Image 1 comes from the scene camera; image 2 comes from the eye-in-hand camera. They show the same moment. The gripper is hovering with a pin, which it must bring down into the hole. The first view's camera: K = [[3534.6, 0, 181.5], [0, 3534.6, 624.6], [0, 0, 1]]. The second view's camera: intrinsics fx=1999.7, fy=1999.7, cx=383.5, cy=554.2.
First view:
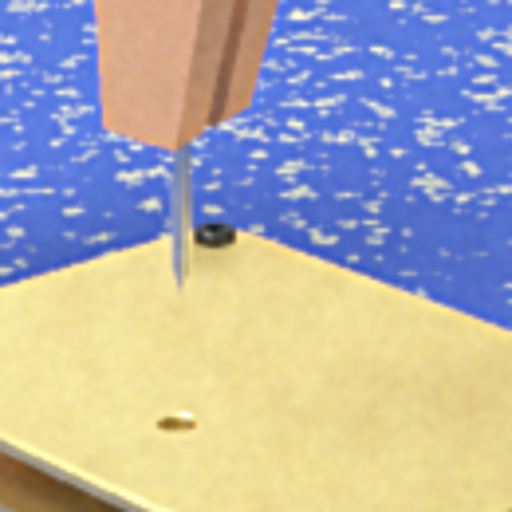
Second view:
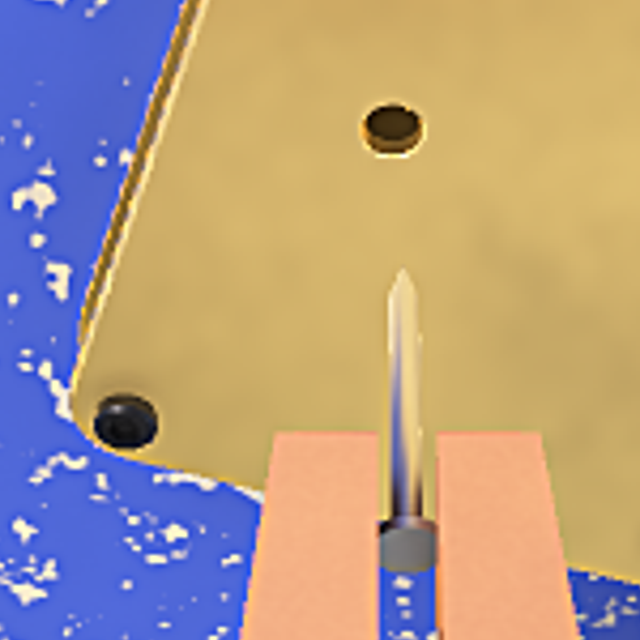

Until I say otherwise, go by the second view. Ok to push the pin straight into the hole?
Yes. It's lined up and straight, so guide it straight in.

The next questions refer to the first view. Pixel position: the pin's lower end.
(180,294)

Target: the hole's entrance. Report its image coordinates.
(177,423)

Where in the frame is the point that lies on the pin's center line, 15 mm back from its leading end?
(181,168)

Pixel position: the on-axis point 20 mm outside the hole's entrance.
(173,259)

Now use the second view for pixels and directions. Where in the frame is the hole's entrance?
(392,131)

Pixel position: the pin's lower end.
(403,268)

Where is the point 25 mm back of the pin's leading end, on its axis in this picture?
(407,531)

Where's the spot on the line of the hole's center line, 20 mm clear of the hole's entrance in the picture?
(393,303)

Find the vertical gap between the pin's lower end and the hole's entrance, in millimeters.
15.6 mm

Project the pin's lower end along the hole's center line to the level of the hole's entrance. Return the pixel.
(401,136)

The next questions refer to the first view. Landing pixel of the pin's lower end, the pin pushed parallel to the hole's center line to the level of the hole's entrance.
(183,422)

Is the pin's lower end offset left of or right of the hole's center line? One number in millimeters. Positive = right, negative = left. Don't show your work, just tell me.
0.7
